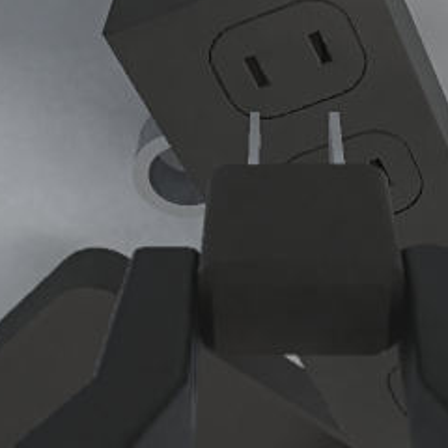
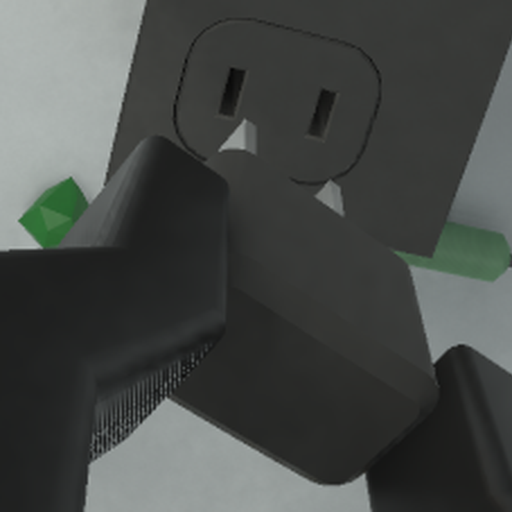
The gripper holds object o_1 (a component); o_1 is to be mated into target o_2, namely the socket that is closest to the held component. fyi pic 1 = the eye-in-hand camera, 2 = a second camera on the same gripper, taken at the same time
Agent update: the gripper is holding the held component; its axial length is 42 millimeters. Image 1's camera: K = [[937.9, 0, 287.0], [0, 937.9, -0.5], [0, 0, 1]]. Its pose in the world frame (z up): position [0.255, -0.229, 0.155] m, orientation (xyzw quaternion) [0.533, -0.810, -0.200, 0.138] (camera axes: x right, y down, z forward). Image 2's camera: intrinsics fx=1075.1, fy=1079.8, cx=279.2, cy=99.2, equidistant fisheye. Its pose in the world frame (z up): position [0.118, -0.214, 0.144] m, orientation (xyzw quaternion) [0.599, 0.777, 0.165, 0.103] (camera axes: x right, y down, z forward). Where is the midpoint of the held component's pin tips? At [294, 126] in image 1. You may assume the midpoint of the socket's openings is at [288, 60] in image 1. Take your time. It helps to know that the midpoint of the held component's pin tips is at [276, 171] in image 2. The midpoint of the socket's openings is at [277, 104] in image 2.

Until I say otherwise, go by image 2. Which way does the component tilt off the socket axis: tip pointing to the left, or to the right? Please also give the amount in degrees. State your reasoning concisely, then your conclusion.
Tip at [276, 171]
30 mm back along its center line: [282, 316]
If it were straight, that would be at [287, 313]
The difference has a component of 5.2 px to the left
At about 10.74 px/mm, that's 5.2 / 10.74 = 0.5 mm
Its rear end leans asin(0.5 / 30) = 1° that way, so its tip points to the right
So: Right, 1°
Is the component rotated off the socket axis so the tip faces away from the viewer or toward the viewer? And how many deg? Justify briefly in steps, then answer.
Tip at [276, 171]
30 mm back along its center line: [282, 316]
If it were straight, that would be at [287, 313]
The difference has a component of 3.0 px away from the viewer
At about 8.91 px/mm, that's 3.0 / 8.91 = 0.3 mm
Its rear end leans asin(0.3 / 30) = 1° that way, so its tip points toward the viewer
So: Toward, 1°
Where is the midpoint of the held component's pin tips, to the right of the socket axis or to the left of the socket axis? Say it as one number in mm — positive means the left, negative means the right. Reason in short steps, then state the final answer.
Tip at [276, 171], socket at [277, 104]
Gap along the axis ≈ 20.9 mm
Pushed straight in, it lands at [271, 103]
Its miss has a component of 6.0 px to the left
Scale that way ≈ 7.37 px/mm
Offset = 6.0 / 7.37 = 0.8 mm
So: 0.8
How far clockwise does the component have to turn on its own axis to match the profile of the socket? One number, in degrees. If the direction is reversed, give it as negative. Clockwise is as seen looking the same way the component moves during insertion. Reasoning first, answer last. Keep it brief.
Across its tip, its midline runs from [228, 137] to [322, 203]
Matched to the socket, that would run from [217, 157] to [334, 184]
So it's rolled about 24° clockwise
So: -24
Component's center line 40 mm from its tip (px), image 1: [300, 311]
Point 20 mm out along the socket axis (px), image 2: [283, 169]
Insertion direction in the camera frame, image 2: [-0.04, -0.38, 0.92]
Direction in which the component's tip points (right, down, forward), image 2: [-0.02, -0.39, 0.92]
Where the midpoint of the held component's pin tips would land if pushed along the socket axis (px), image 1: [292, 59]
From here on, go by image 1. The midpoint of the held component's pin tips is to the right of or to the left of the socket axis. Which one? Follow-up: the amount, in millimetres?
Right, 0.8 mm
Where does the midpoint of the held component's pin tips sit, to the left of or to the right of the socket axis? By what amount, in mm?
Right, 0.8 mm
